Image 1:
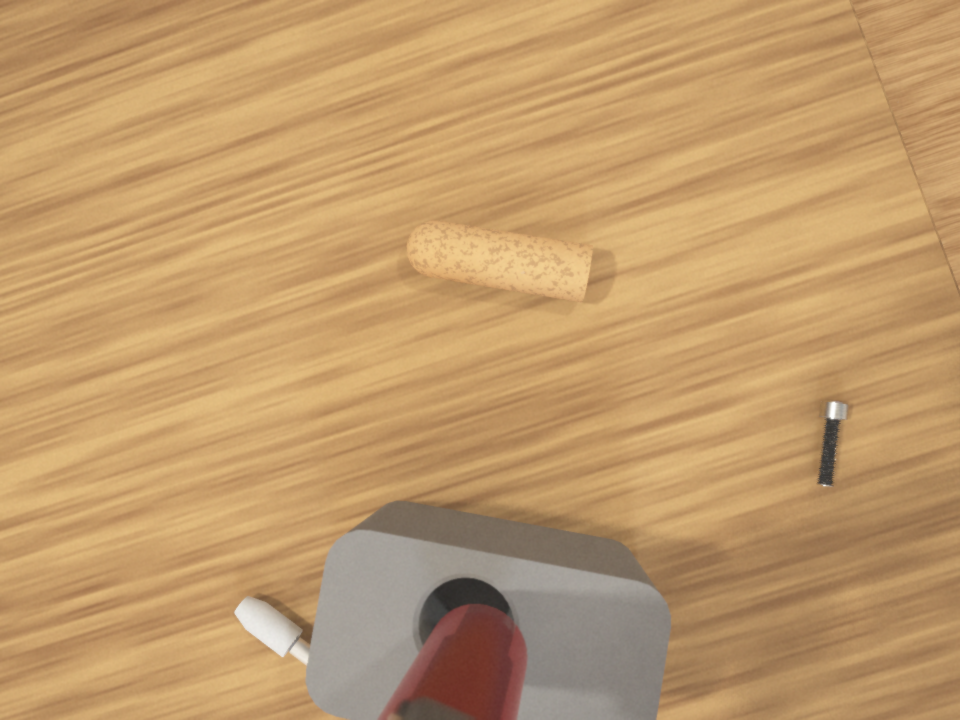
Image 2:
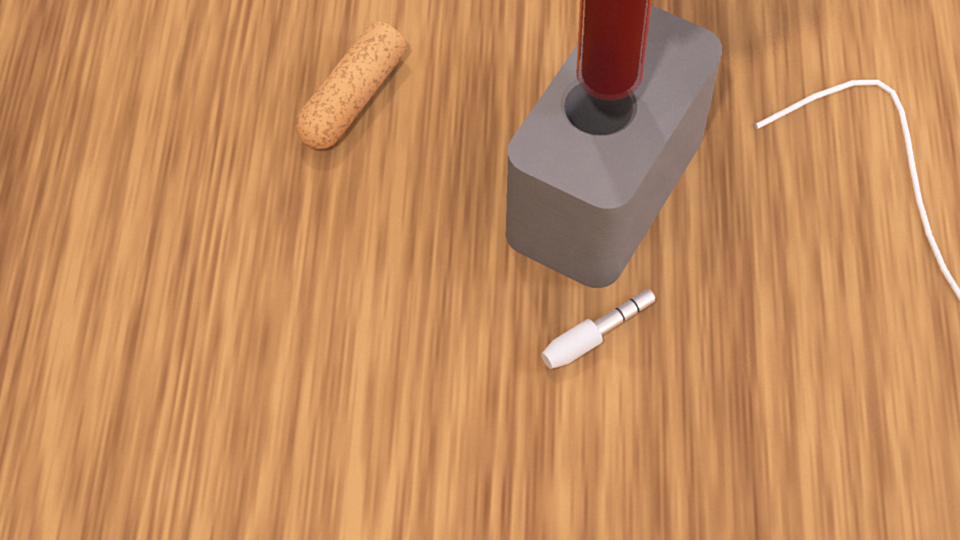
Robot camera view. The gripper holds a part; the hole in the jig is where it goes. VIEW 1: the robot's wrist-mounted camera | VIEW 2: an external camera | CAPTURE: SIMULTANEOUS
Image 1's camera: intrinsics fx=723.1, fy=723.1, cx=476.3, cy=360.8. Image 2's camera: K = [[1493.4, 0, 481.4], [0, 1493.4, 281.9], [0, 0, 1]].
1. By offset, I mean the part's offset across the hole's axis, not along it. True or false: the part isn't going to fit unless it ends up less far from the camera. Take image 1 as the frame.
True

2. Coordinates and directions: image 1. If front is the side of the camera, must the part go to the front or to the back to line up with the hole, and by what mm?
To the front, 0.7 mm.

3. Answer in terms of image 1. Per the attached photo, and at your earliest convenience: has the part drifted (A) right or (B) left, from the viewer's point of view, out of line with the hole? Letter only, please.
A

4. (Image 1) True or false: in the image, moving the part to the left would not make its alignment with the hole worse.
True

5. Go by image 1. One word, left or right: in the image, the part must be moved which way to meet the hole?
left

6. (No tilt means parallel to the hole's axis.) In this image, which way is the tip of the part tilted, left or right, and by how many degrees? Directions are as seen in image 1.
Right, 4 degrees

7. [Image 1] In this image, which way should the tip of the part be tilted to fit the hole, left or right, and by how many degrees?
Left, 4 degrees
